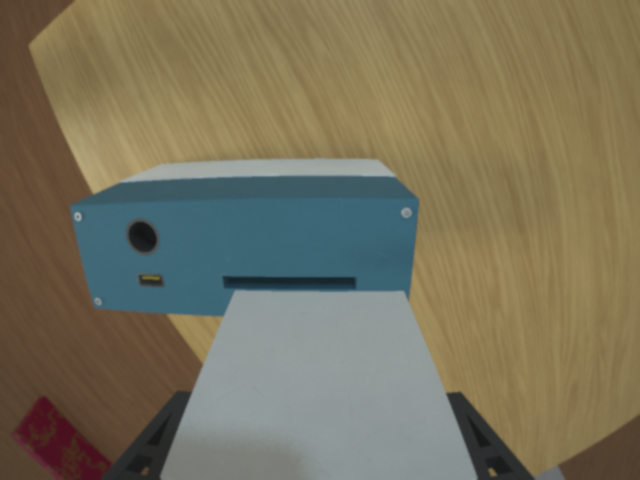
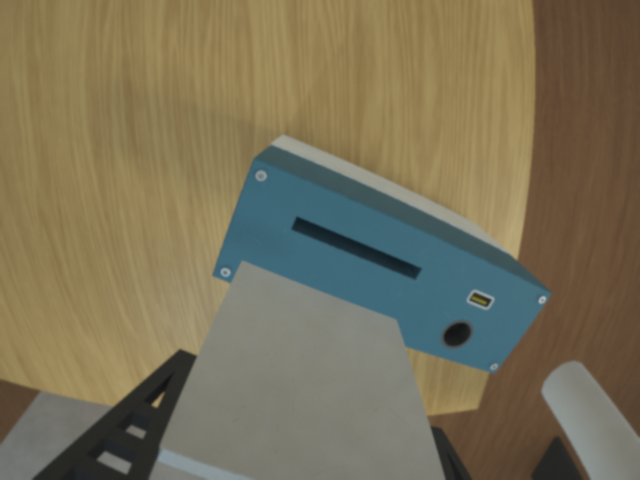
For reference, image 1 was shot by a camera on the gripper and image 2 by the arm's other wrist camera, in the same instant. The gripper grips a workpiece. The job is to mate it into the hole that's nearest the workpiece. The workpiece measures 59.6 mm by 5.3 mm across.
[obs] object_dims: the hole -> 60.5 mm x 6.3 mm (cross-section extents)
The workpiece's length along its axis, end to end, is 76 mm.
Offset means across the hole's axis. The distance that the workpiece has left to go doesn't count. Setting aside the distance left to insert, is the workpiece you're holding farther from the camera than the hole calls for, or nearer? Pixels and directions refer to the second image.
Farther
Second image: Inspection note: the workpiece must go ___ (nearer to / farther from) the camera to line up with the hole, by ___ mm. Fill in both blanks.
Nearer to, 2.5 mm
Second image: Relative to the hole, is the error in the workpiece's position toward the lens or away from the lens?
Away from the lens
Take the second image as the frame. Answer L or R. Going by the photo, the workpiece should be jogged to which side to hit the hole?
R
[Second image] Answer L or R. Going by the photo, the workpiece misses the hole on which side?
L
